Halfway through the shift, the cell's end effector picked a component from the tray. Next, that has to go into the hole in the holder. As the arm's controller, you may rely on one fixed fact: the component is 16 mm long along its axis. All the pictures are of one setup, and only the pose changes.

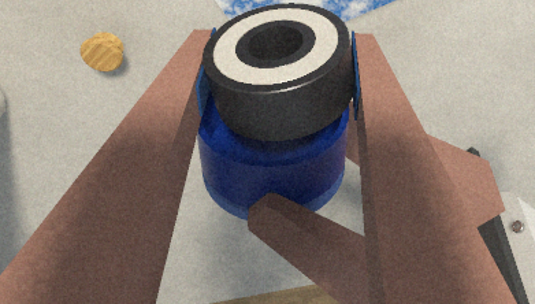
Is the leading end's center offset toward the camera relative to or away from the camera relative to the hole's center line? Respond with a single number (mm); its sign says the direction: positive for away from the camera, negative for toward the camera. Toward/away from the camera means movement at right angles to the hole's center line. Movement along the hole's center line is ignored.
+1

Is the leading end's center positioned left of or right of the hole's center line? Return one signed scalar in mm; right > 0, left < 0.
+4

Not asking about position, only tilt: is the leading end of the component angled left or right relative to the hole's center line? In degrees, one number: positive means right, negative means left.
+8.5

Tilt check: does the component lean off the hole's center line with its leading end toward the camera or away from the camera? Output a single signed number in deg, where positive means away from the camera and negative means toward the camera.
+0.3

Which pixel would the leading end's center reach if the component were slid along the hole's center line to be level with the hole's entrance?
(285,104)

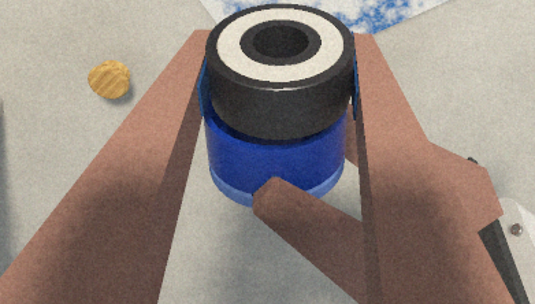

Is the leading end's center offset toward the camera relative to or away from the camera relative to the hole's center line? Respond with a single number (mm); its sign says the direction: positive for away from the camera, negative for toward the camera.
-8

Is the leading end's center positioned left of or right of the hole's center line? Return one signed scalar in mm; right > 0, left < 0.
+2

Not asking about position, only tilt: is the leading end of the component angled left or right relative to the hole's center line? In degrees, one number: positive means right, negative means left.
-0.4

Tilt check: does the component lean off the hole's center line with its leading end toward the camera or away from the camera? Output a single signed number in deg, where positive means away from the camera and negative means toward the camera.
+4.7

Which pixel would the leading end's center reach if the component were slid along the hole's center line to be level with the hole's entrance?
(282,117)

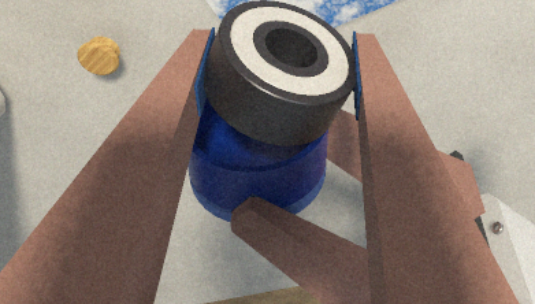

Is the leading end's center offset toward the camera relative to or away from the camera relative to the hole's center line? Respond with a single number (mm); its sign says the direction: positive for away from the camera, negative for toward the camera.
-3

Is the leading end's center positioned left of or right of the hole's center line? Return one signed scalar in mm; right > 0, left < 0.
+5

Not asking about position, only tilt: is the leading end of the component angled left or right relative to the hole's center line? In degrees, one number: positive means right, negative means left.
-20.3

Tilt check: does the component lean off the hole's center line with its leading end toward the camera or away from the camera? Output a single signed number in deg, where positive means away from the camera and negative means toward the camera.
+6.0

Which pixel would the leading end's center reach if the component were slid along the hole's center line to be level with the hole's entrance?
(272,122)

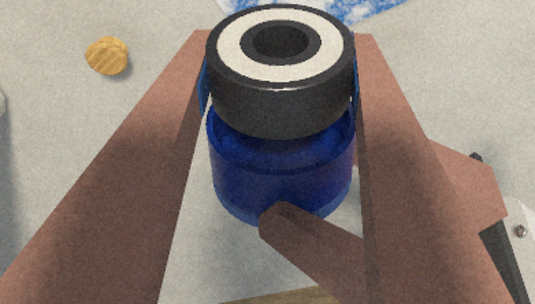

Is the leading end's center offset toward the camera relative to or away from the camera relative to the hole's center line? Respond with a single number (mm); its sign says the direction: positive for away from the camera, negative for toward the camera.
0

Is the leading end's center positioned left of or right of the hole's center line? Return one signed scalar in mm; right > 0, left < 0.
0

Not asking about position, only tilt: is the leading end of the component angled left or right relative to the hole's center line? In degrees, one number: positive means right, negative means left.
0.0

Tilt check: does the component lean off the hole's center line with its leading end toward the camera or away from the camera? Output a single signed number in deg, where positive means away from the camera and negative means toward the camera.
0.0

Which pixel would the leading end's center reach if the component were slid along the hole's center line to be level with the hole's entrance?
(281,116)

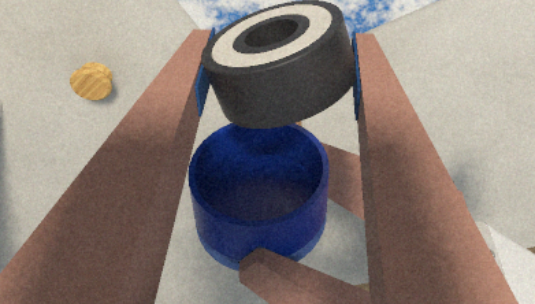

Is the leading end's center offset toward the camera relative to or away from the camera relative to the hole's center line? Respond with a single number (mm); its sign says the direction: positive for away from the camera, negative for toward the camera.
-1

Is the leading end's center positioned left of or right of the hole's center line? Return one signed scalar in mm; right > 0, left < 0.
+9

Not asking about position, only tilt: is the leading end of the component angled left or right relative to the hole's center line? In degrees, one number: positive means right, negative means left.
+16.3

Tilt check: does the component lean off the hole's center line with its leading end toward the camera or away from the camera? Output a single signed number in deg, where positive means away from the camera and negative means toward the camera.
-10.2

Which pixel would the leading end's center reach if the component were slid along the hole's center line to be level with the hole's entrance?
(289,166)

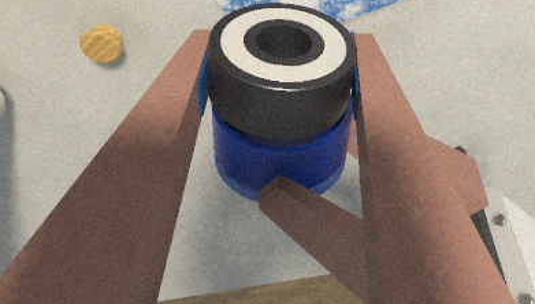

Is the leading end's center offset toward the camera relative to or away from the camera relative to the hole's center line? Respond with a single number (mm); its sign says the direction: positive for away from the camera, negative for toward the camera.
-10

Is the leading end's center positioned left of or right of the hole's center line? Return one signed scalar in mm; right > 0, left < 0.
-1

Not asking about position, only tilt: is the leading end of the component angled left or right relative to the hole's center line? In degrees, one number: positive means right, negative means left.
-2.8

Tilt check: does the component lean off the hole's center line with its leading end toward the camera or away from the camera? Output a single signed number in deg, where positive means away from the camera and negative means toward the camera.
0.0

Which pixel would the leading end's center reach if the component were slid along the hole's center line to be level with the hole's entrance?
(277,121)

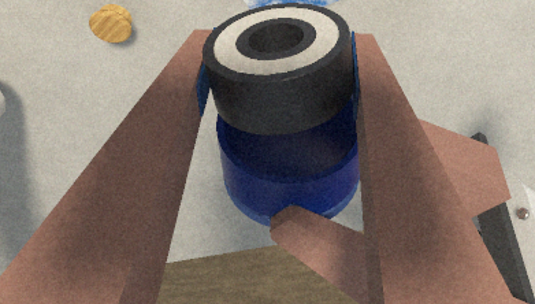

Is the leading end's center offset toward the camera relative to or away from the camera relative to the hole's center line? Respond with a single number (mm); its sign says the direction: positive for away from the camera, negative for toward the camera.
+1

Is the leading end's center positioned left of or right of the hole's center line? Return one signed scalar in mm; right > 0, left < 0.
-2

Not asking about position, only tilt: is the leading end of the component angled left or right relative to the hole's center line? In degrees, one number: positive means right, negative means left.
+7.0

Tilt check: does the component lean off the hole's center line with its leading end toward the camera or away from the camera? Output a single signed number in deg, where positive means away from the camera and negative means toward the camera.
-9.6

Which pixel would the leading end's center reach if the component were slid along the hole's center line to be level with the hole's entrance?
(285,116)

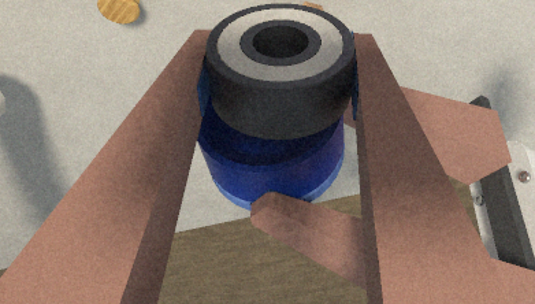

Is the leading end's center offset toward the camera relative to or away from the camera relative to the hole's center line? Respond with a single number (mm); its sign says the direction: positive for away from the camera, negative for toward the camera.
-1

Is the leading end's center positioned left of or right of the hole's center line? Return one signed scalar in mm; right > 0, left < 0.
+5

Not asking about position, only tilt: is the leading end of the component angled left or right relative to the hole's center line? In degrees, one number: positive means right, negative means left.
-7.2

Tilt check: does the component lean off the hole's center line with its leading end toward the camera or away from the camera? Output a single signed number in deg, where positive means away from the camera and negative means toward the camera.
-9.2

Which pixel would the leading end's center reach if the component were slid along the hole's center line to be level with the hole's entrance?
(284,104)
